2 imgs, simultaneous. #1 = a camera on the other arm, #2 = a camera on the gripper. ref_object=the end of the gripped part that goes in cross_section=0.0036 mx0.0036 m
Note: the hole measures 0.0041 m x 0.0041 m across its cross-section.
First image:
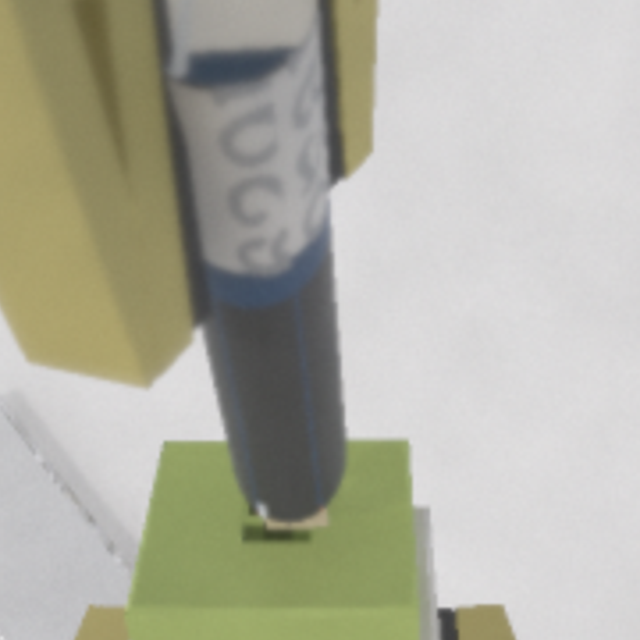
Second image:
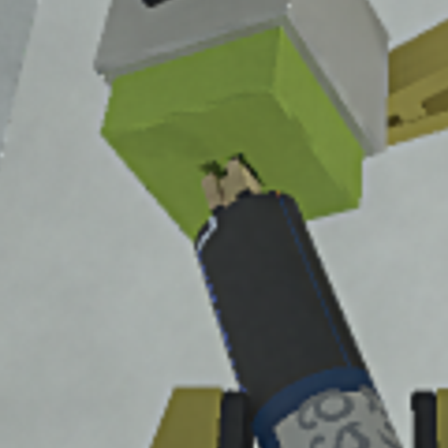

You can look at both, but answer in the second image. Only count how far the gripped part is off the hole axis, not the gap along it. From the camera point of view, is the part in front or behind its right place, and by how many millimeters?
In front, 1.5 mm

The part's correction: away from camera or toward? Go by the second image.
Away from the camera.

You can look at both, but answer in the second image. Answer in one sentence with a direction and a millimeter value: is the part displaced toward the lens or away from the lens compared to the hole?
It is displaced 1.5 mm toward the lens.

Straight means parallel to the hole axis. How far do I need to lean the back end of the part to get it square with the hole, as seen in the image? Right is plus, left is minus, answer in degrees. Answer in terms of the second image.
-18°

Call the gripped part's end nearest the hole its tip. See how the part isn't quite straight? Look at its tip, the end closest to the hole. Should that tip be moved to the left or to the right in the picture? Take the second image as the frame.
Right

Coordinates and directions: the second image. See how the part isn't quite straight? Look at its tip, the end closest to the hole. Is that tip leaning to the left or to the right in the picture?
Left

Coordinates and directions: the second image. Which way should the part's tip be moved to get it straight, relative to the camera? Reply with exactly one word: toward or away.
toward

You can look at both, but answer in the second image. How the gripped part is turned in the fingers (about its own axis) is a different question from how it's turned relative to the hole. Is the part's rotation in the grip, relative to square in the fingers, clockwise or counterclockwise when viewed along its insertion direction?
Counterclockwise

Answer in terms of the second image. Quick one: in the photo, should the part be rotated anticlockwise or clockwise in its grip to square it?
It should be rotated clockwise in its grip.
